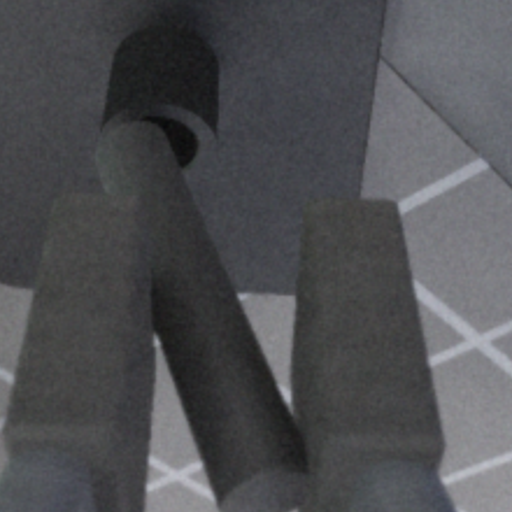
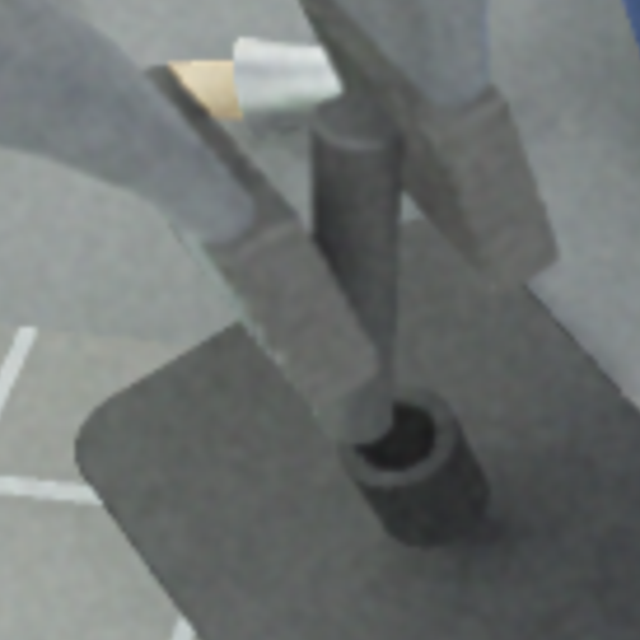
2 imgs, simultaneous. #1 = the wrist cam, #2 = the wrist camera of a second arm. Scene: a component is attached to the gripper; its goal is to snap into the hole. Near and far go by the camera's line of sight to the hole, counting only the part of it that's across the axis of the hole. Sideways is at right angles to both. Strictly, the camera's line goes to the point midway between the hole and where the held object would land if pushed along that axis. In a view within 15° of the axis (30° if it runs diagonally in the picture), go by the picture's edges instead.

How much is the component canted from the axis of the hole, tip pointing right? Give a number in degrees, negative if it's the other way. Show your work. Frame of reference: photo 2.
Tip at (353, 419)
30 mm back along its center line: (357, 145)
If it were straight, that would be at (215, 194)
The difference has a component of 148.5 px right
At about 13.85 px/mm, that's 148.5 / 13.85 = 10.7 mm
Its back end leans asin(10.7 / 30) = 21° that way, so its tip points left
Final answer: -21
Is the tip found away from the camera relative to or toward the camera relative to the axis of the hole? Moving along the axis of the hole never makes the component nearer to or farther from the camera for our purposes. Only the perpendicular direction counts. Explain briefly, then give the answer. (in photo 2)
Photo 2: tip at (353, 419), hole at (396, 435)
Photo 1: tip at (129, 146), hole at (157, 148)
Let g be the gap along the axis, d the offset away from photo 2's camera, and s the offset to the right in photo 2
s ≈ -2.5 mm
In photo 2 it looks 2.9 mm out along the axis: 0.6 g + 0.8 d + 0.01 s = 2.9
In photo 1 it looks 0.1 mm out along the axis: 0.7 g - 0.72 d + 0.01 s = 0.1
Solving: g = 2.2 mm, d = 2.0 mm
Final answer: Away
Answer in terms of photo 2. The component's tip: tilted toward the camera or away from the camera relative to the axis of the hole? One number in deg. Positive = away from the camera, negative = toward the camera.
-1
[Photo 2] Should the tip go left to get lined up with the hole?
No
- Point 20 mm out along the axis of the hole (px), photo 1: (139, 336)
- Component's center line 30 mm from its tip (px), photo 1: (256, 462)
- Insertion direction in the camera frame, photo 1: [0.04, -0.60, 0.80]
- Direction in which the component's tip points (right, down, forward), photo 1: [-0.32, -0.58, 0.75]
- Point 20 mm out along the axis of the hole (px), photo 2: (318, 300)
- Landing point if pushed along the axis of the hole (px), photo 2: (361, 432)
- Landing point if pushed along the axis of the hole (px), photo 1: (131, 129)
